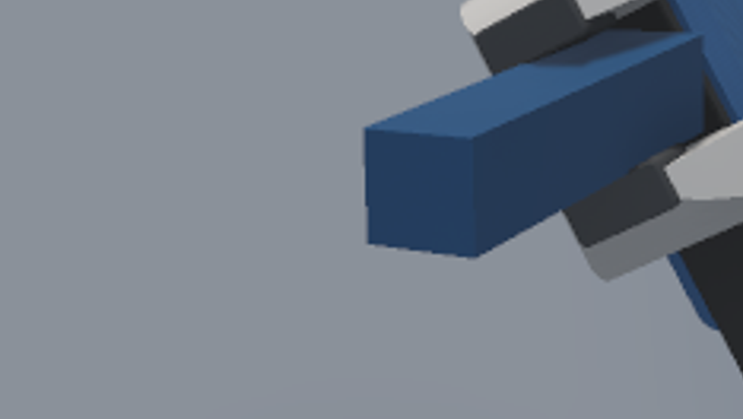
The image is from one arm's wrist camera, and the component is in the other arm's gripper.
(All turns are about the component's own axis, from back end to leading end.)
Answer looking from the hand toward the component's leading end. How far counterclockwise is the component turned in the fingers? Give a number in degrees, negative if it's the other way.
29

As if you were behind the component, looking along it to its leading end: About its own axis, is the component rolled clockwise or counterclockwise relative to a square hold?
counterclockwise

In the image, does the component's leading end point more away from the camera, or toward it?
toward

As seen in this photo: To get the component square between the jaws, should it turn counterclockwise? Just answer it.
yes

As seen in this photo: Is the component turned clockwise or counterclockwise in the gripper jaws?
clockwise
